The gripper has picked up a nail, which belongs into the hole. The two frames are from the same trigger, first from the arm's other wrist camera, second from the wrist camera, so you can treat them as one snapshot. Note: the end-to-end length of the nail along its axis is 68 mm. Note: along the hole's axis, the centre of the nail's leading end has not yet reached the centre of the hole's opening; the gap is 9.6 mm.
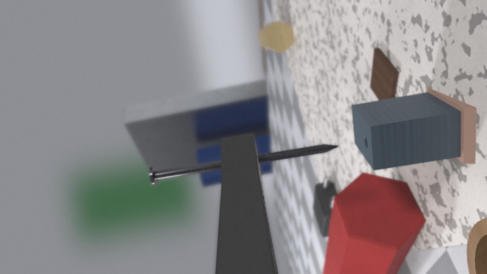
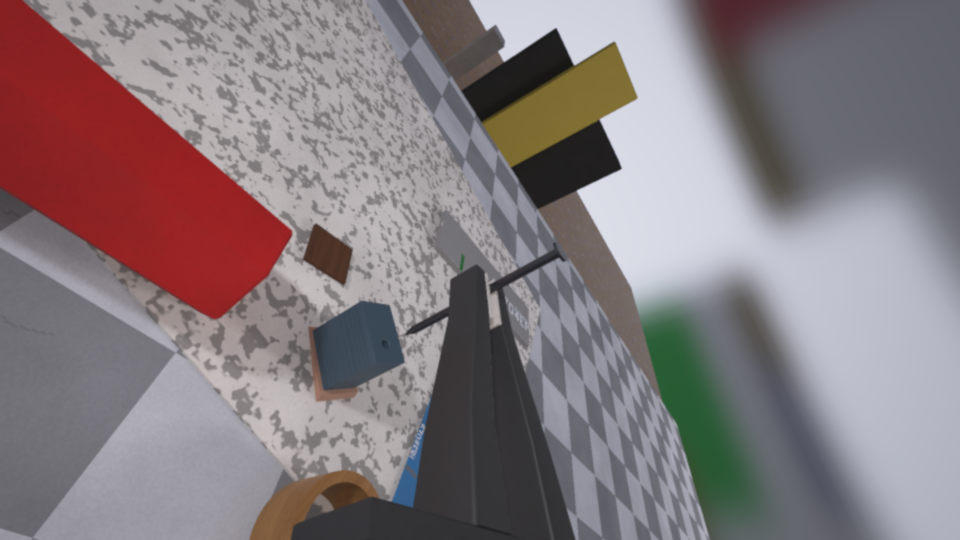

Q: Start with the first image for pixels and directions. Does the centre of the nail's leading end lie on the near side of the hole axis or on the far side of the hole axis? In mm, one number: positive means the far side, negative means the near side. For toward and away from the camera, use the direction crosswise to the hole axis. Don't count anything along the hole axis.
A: 0
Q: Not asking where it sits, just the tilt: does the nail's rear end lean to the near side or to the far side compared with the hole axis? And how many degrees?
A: 0°
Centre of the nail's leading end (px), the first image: (338, 146)
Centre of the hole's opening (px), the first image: (365, 142)
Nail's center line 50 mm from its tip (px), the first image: (201, 168)
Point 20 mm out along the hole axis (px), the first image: (309, 151)
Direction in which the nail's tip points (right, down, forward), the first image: [0.98, -0.16, -0.06]
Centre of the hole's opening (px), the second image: (385, 344)
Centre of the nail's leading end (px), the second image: (404, 334)
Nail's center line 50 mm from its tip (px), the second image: (514, 276)
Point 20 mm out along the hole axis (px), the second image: (424, 323)
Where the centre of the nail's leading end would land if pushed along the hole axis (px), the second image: (386, 344)
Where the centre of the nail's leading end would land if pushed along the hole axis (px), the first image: (365, 141)
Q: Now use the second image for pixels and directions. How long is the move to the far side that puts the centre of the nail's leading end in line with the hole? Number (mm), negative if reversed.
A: 0
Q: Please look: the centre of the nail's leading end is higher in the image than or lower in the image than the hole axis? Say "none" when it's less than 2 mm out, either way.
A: none
